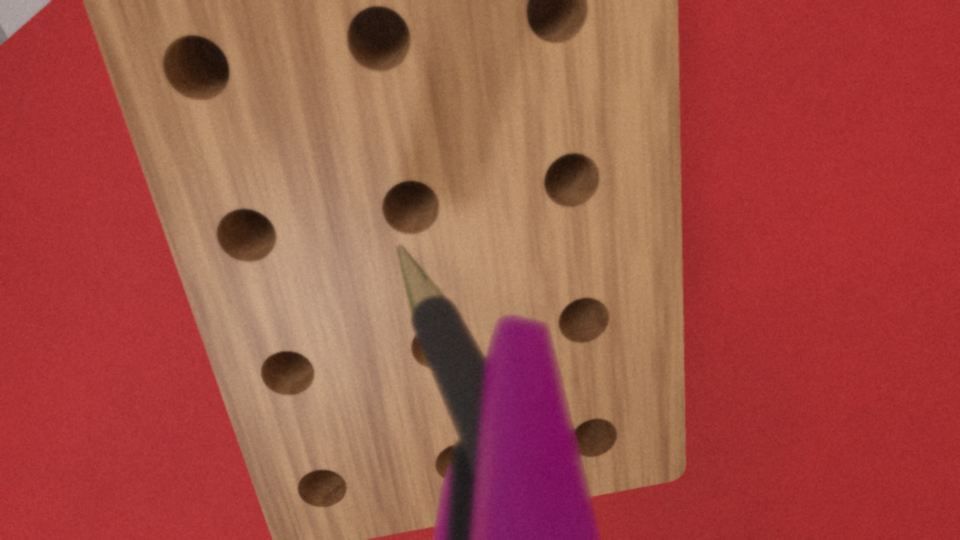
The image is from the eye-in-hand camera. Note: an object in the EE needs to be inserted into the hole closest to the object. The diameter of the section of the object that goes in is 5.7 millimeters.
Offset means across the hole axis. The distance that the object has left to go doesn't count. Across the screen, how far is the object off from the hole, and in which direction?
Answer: 2.3 mm to the left
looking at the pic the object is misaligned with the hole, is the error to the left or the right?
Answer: to the left
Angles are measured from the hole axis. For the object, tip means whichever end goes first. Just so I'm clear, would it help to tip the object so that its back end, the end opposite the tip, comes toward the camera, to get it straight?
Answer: No
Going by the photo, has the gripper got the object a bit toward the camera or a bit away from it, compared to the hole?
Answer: A bit away from the camera, 4.4 mm.
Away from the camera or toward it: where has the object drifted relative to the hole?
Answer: Away from it
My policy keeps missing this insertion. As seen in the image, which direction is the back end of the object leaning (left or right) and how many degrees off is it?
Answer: Right, 9 degrees
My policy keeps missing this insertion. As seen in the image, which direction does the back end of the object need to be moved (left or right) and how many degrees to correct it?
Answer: Left, 9 degrees
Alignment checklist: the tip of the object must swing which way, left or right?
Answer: right
